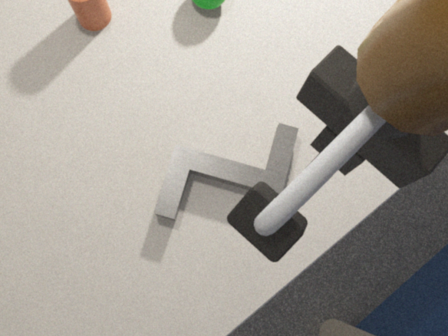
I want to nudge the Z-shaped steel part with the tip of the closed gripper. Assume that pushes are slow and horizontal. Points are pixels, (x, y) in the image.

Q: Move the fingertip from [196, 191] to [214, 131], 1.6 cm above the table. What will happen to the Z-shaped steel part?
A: It slides, and turns clockwise by about 40° (seen from above).

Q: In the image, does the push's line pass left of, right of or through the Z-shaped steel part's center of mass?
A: Left of it

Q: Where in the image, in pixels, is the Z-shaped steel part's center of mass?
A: [227, 171]
